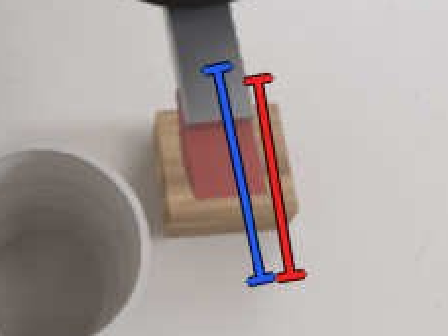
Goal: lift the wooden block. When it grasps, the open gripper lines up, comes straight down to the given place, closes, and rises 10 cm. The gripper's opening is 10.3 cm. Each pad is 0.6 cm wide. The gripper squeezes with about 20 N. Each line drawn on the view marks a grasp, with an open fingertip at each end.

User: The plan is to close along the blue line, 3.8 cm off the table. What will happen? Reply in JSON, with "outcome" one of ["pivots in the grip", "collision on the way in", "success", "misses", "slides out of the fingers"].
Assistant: {"outcome": "misses"}
